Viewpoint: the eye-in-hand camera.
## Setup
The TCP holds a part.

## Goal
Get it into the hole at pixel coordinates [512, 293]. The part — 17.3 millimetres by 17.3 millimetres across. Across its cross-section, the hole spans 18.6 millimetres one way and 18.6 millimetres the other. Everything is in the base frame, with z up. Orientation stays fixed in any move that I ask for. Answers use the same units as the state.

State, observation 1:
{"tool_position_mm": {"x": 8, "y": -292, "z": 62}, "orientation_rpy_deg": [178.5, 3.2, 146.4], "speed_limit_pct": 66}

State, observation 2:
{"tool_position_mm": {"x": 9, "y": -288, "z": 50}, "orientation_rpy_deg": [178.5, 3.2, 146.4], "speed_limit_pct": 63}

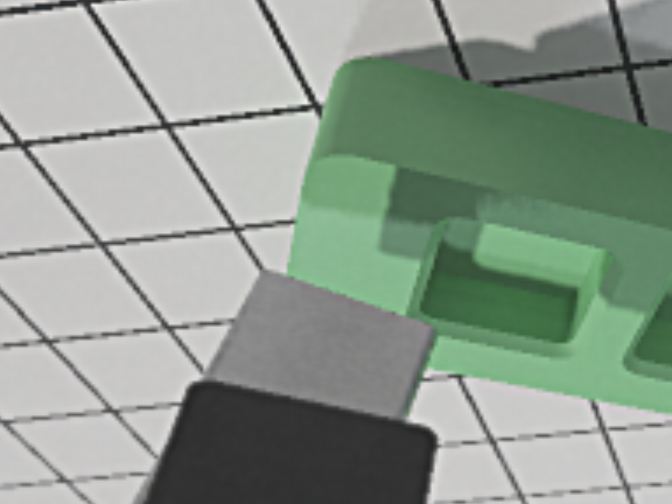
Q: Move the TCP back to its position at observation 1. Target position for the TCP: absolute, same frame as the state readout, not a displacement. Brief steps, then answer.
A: Now at {"x": 9, "y": -288, "z": 50}
Move by {"x": -1, "y": -4, "z": 12}
x: 9 - 1 = 8
y: -288 - 4 = -292
z: 50 + 12 = 62
=> {"x": 8, "y": -292, "z": 62}
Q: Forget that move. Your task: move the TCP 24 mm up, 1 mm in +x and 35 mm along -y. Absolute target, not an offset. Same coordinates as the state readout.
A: {"x": 10, "y": -323, "z": 74}
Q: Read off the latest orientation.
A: [178.5, 3.2, 146.4]
